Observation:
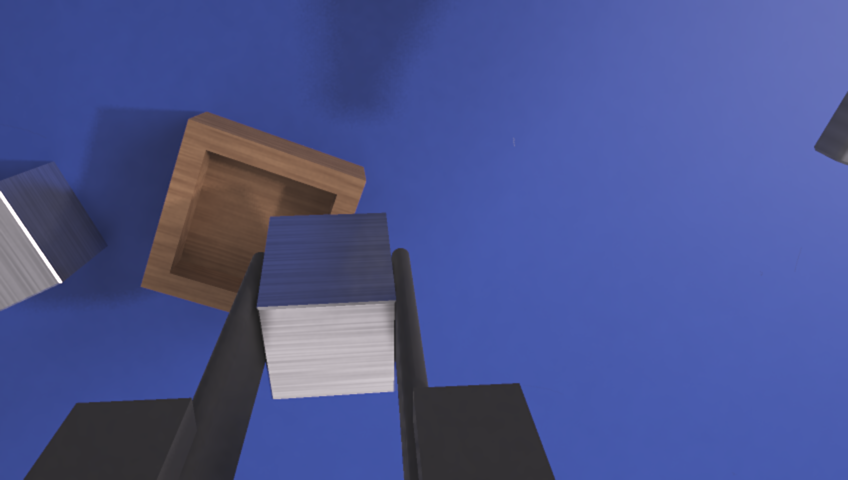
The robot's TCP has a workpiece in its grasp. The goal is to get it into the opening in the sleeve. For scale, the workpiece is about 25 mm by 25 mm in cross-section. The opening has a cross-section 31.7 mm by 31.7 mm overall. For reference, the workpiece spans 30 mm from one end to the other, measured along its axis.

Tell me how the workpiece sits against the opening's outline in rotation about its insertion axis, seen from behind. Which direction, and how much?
Counterclockwise, 21.3 degrees

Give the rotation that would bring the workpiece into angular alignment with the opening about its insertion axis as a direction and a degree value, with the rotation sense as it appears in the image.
clockwise 21.3 deg

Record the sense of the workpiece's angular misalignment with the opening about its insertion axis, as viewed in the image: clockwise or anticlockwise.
anticlockwise

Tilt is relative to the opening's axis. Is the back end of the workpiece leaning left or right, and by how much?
Right, 6.0°

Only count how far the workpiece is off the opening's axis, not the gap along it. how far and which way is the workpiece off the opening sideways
19.0 mm right

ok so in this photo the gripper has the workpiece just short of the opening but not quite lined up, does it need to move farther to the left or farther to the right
farther to the left

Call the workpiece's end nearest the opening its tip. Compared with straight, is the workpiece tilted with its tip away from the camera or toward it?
It's tilted with its tip toward the camera.

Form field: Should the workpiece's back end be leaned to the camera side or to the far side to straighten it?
The back end should be leaned 19.3° to the camera side.

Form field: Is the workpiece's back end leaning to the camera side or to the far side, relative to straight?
The back end leans 19.3° to the far side.
